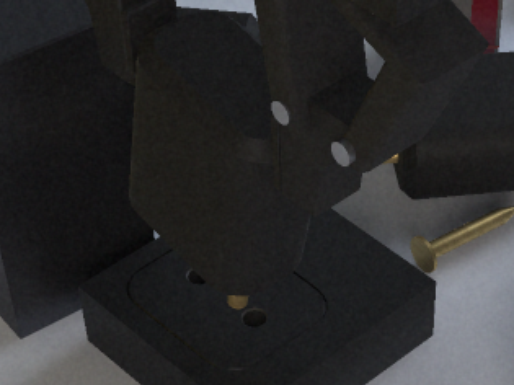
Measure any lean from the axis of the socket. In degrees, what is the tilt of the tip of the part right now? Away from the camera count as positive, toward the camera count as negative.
+9°
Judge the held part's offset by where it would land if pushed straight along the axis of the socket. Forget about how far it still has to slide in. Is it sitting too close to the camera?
Yes
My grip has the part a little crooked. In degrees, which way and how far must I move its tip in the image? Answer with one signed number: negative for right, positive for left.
-8°
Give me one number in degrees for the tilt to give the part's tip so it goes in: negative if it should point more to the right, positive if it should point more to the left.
-8°
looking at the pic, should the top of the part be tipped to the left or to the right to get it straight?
left
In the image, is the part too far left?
Yes
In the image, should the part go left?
No
